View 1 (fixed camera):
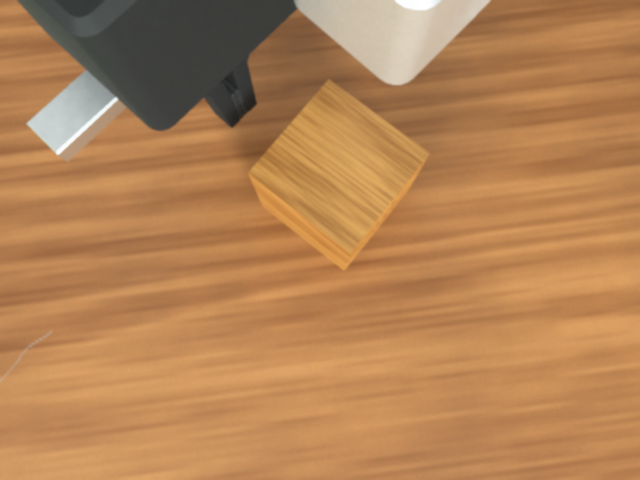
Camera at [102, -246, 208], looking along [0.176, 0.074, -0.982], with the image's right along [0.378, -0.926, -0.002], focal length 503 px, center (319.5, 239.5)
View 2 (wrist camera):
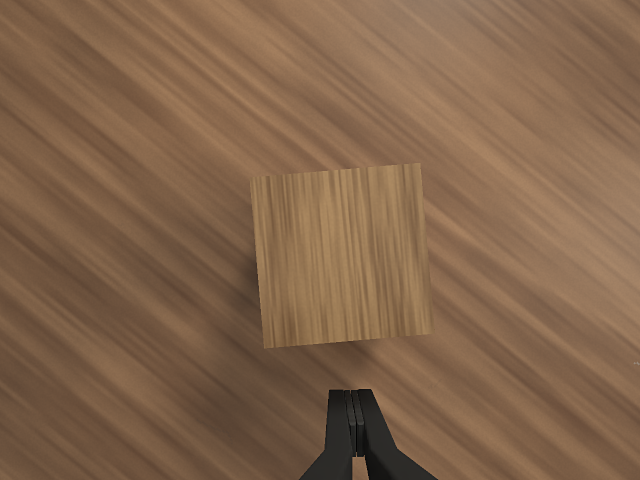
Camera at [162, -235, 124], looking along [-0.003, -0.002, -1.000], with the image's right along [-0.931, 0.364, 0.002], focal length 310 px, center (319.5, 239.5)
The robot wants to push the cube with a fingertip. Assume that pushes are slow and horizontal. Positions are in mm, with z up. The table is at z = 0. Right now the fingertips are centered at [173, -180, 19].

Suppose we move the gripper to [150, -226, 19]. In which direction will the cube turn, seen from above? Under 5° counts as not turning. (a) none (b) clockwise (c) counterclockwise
c
